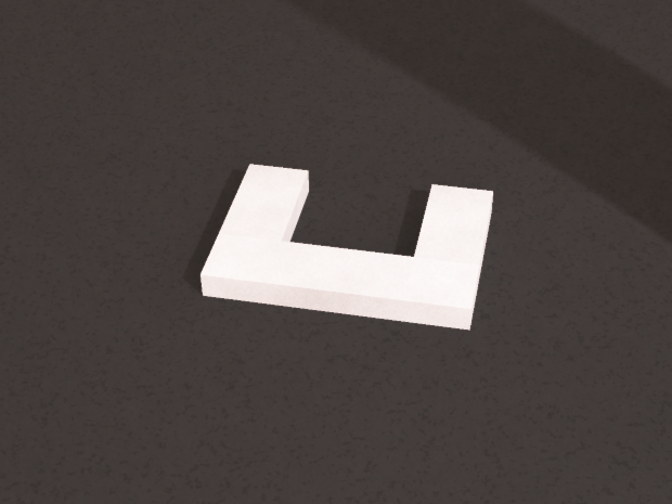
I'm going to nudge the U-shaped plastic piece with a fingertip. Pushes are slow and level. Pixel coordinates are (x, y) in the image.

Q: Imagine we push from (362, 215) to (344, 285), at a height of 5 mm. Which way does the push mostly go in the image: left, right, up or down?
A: down

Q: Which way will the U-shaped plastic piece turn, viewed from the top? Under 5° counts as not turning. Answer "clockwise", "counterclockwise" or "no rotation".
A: no rotation
